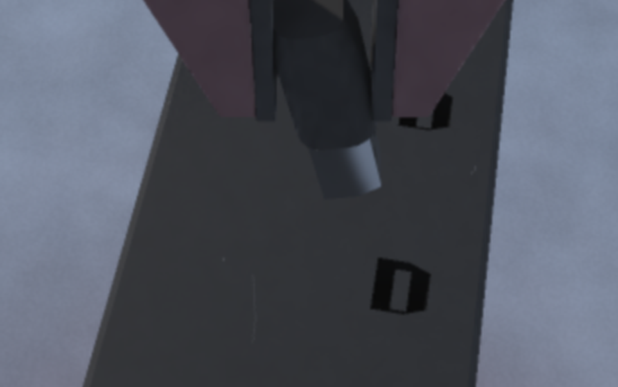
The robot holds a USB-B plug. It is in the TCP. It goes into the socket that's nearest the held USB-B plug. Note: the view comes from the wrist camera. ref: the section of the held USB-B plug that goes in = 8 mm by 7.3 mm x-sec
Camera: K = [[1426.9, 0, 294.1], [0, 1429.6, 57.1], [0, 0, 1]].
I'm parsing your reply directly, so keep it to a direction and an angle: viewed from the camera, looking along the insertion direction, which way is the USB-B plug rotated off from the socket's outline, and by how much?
counterclockwise 9°
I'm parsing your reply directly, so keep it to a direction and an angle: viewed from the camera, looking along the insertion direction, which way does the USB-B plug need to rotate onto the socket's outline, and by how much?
clockwise 9°
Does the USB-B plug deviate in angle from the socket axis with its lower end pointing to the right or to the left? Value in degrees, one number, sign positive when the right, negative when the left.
13
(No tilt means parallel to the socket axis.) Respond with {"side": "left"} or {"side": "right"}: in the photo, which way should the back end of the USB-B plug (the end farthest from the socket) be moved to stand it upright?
{"side": "right"}
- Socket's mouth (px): [401, 287]
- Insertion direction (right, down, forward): [-0.04, 0.63, 0.78]
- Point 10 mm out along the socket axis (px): [408, 250]
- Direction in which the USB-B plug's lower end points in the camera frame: [0.18, 0.62, 0.76]
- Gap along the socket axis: 26.4 mm
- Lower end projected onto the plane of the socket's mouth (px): [339, 277]
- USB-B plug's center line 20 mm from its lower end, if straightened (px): [364, 74]
